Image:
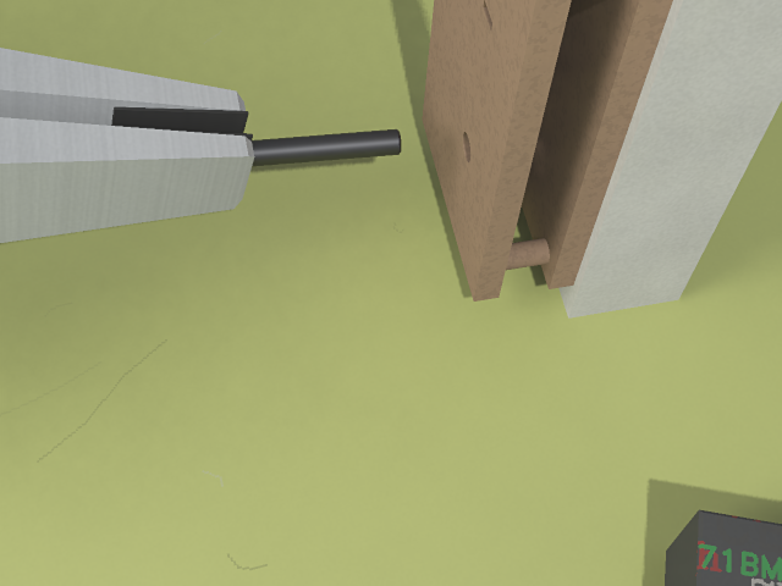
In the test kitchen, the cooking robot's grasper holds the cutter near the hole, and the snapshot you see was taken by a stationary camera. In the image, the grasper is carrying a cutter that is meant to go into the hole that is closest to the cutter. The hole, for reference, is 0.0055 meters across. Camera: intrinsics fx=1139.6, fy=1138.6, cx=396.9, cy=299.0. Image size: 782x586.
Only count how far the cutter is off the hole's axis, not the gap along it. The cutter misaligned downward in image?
No
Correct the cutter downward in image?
Yes
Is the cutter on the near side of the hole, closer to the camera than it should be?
No
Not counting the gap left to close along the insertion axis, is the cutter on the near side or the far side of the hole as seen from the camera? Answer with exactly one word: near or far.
far
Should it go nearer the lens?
Yes
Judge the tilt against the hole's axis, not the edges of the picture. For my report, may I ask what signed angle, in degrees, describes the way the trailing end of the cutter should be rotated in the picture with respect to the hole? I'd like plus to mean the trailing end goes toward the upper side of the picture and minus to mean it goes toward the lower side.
-3°
